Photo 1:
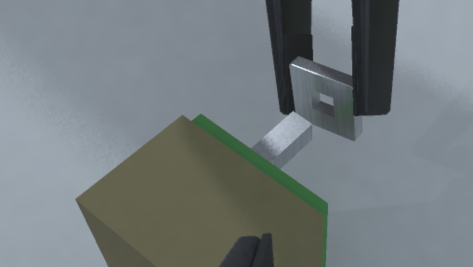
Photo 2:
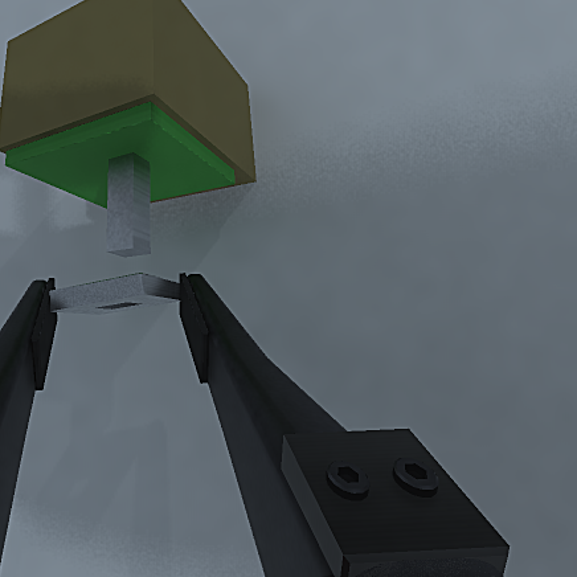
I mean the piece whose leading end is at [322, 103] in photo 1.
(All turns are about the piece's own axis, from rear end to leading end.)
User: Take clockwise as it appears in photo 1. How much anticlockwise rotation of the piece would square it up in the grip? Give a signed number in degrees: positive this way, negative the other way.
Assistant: +27
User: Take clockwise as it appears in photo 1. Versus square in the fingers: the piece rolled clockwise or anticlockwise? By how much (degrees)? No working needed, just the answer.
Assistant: 27° clockwise
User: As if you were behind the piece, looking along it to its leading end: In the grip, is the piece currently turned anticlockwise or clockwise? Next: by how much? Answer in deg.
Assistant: 27° anticlockwise
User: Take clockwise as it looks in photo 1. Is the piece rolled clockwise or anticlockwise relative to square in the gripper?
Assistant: clockwise
